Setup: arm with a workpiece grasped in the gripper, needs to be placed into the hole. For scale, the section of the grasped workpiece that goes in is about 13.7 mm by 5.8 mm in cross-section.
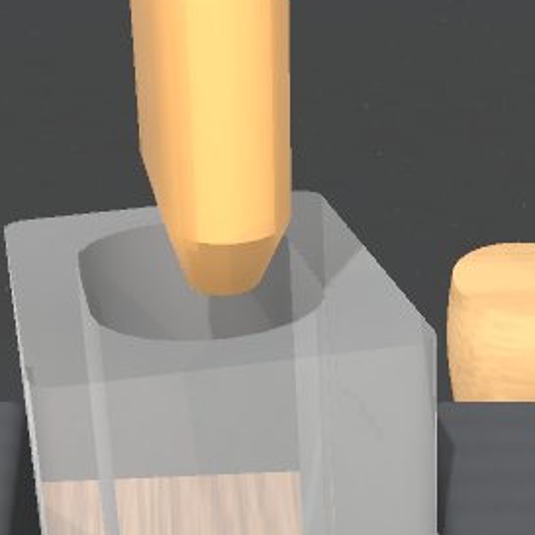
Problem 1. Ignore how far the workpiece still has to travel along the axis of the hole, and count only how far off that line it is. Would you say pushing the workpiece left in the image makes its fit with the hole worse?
No
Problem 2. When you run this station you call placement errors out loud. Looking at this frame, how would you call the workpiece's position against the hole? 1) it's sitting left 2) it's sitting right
2
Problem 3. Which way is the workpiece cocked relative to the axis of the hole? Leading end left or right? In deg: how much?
1 degree left
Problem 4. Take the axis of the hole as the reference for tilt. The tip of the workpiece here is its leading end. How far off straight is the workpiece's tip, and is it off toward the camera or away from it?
9°, away from the camera
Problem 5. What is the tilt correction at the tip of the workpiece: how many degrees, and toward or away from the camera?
9° toward the camera
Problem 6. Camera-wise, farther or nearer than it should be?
Nearer
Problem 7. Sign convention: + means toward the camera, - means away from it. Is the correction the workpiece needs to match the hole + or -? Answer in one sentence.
The correction is -.
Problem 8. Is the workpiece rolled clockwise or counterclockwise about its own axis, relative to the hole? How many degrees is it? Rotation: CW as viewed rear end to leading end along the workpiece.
0 degrees
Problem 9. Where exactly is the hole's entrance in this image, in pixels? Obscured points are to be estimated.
(195, 274)
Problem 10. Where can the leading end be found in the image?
(215, 255)
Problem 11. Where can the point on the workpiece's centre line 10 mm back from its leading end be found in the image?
(207, 57)
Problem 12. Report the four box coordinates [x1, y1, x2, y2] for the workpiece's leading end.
[173, 219, 260, 295]
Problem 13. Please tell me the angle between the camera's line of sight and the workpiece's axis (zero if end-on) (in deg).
63
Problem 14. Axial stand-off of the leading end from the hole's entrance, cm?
0.2 cm
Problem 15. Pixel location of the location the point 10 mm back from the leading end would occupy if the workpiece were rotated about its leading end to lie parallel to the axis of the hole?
(201, 48)
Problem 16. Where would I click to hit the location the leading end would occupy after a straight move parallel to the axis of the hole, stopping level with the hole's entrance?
(218, 298)
